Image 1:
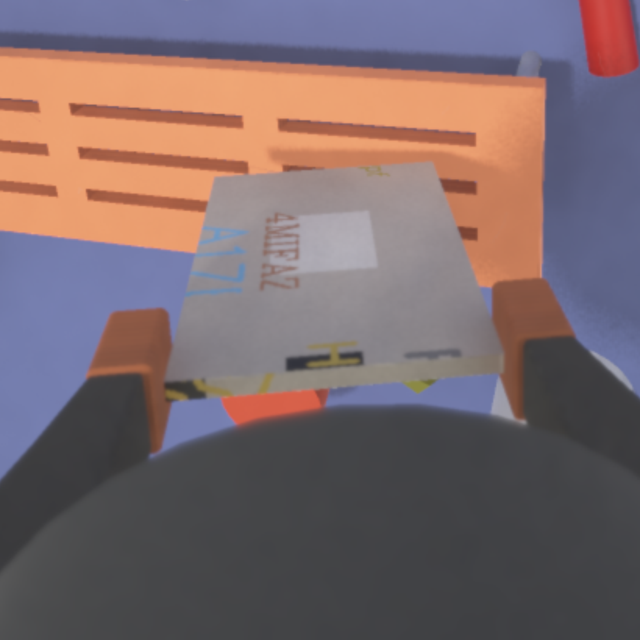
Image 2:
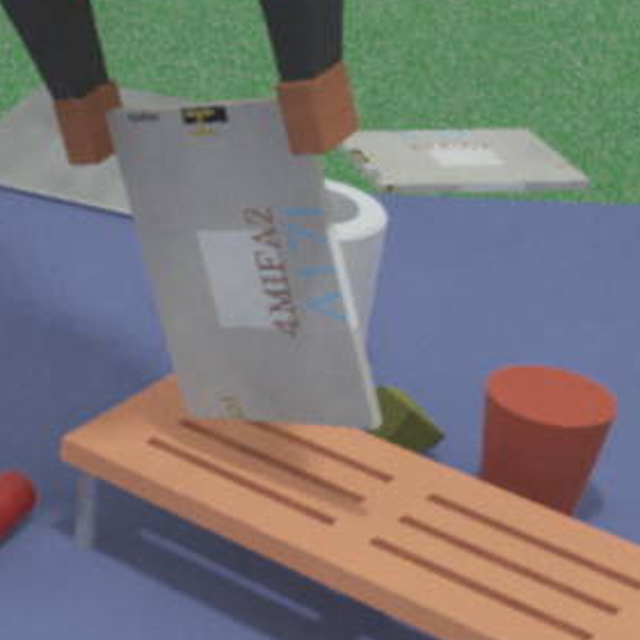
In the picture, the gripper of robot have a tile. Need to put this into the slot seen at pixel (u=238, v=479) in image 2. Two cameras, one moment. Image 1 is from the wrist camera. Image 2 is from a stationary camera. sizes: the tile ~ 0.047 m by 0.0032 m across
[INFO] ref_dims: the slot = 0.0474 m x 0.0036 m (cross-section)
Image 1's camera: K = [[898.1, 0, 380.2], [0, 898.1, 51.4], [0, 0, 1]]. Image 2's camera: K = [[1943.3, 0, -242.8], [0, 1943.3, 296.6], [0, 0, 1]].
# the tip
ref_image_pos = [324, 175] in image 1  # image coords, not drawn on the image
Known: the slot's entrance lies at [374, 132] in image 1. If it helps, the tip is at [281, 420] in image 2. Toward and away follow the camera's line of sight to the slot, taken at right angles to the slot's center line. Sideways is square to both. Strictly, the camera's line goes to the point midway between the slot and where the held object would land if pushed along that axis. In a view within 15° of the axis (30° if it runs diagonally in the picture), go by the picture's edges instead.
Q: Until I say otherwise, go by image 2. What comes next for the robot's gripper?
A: Swing the tile's rear end 21 degrees right and 3 degrees to the near side, pivoting on its tip. Move the tile 6.9 mm left and 0.9 mm to the far side. Then push it straight in.
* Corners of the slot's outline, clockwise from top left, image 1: [277, 118], [476, 132], [476, 146], [278, 131]
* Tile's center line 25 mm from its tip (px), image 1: [327, 226]
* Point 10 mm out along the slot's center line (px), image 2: [244, 441]
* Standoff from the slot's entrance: 17.2 mm
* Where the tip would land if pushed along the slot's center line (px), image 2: [269, 487]
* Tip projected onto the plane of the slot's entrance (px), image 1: [347, 139]
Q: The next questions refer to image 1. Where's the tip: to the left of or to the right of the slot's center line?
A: Left
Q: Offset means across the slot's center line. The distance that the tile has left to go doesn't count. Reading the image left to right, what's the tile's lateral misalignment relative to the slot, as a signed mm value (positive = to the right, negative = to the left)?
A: -4.4 mm
